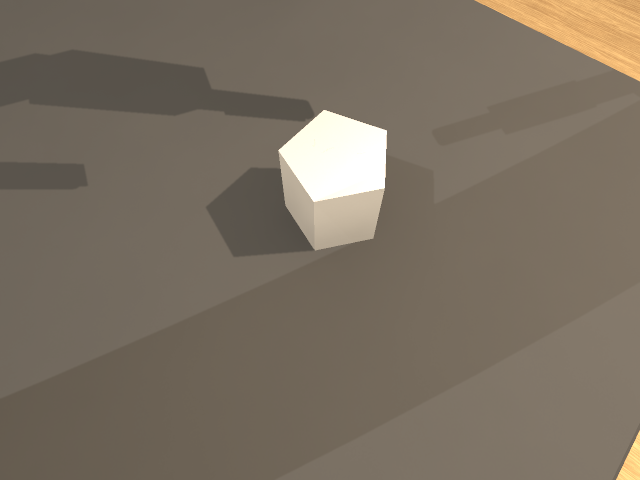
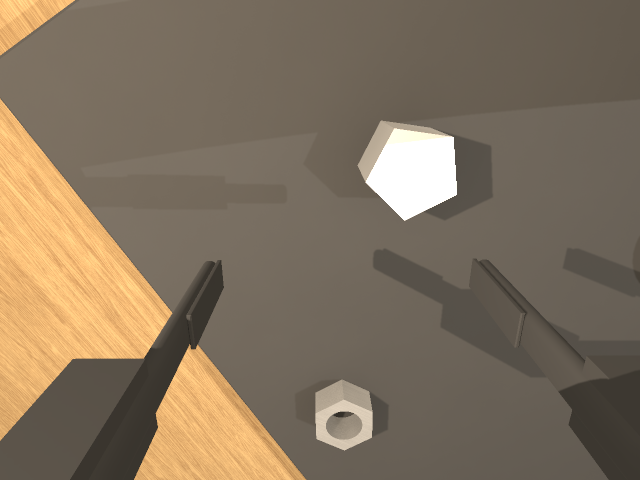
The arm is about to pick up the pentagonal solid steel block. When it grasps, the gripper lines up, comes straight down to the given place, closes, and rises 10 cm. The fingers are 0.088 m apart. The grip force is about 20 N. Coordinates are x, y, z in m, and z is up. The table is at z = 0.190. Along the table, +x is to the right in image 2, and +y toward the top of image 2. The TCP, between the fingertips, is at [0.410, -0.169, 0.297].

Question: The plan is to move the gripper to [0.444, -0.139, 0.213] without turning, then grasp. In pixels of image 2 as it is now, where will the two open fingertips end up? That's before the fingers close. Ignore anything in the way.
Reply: [318, 152] and [488, 151]

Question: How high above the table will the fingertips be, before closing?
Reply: 0.023 m

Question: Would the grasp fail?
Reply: No

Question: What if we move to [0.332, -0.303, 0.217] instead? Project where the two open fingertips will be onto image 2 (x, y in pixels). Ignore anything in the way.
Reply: [144, 409] and [280, 408]

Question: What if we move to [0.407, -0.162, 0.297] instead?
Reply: [212, 256] and [464, 255]

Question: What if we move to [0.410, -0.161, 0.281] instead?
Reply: [230, 237] and [458, 236]

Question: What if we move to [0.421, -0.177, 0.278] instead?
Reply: [261, 271] and [477, 270]
